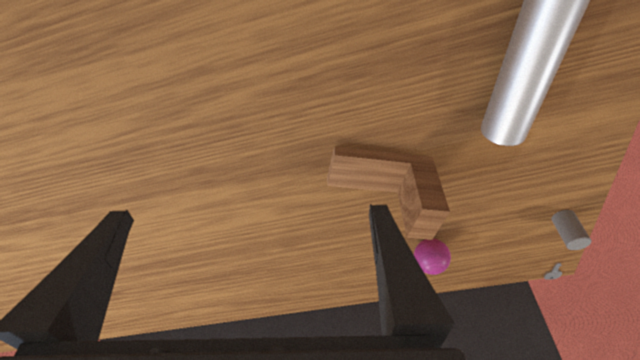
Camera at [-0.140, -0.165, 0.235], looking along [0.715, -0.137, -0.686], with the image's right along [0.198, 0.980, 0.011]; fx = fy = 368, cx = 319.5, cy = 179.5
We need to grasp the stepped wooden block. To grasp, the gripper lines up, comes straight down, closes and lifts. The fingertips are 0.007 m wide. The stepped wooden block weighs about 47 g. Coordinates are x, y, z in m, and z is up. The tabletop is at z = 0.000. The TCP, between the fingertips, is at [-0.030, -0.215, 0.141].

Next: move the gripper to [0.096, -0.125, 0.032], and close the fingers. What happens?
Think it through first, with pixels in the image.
Open fingertips: [362, 186] and [481, 184]
Their height above the table: 0.032 m
Way in: clear.
The fingers overlap it by 0.029 m from their tips.
Width at the pads: 0.023 m
Once gripped, the pads press on it about 5° from head-on.
Weight: about 47 g
Center of mass: [400, 186], 0.023 m horizontally from the middle of where it's gripped
The pads can hold that.
Answer: It's held firmly, and lifts cleanly.
